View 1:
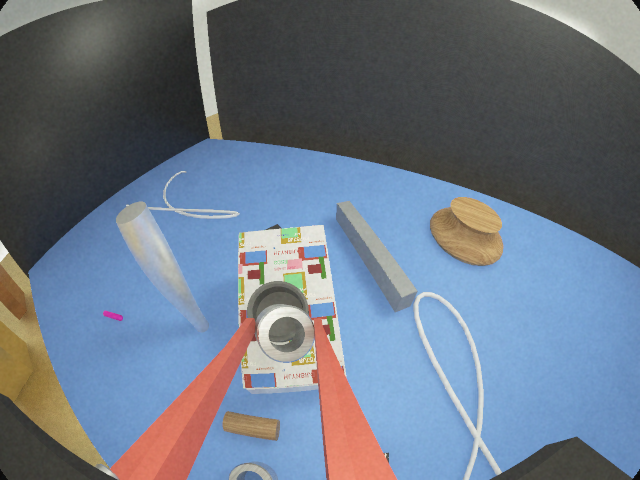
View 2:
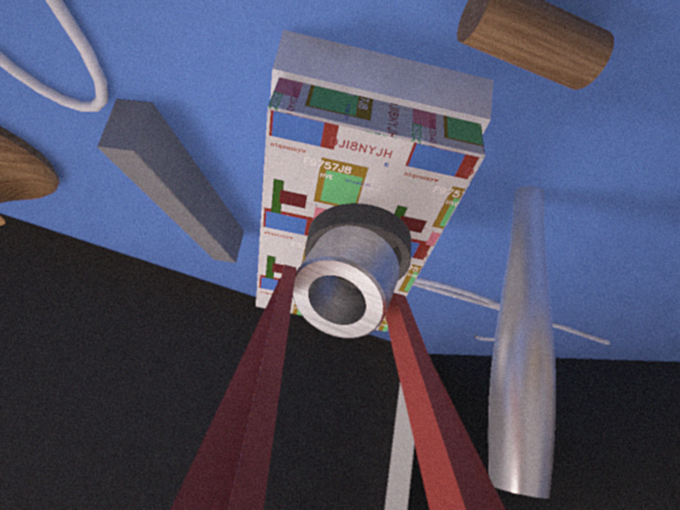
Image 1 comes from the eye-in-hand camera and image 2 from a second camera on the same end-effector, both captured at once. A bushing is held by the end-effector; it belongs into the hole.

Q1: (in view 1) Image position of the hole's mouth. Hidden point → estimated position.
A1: (277, 310)
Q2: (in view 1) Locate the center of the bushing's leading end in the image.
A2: (280, 329)
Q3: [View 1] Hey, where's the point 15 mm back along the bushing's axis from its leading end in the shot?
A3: (284, 332)
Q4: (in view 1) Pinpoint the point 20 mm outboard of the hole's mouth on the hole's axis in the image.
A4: (273, 304)
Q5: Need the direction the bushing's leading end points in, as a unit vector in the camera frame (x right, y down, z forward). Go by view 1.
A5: [-0.32, 0.22, 0.92]
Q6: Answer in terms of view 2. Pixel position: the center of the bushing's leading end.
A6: (355, 265)
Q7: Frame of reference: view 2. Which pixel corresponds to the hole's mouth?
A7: (357, 260)
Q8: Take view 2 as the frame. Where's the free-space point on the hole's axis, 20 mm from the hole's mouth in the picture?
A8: (352, 298)
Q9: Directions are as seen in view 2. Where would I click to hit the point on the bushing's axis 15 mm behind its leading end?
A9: (343, 288)
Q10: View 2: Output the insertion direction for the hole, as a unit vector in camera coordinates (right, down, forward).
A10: [0.12, -0.78, 0.62]
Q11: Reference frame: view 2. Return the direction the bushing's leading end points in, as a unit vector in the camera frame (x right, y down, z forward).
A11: [0.31, -0.51, 0.80]
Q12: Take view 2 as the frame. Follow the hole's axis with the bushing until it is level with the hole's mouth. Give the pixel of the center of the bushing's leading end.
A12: (358, 234)
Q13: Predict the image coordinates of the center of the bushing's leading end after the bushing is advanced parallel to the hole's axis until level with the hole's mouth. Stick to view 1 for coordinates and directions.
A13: (282, 332)
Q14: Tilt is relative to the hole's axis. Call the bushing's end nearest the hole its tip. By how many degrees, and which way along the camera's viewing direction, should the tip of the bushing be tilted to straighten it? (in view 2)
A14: 18° toward the camera
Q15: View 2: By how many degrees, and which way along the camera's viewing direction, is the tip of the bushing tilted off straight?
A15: 18° away from the camera
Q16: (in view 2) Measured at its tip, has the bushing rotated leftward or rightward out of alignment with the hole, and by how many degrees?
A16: Rightward, 12°
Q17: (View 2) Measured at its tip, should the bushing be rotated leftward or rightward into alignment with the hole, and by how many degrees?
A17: Leftward, 12°
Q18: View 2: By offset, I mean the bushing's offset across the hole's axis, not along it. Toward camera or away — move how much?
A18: 17.0 mm away from the camera.
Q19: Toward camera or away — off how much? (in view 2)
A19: 17.0 mm toward the camera.
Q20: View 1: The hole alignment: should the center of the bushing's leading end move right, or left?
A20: left
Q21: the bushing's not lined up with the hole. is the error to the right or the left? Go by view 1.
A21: to the right
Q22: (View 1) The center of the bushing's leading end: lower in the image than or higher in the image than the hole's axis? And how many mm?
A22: lower, 16.3 mm
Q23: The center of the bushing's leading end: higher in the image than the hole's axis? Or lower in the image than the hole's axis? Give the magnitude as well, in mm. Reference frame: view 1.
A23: lower, 16.3 mm
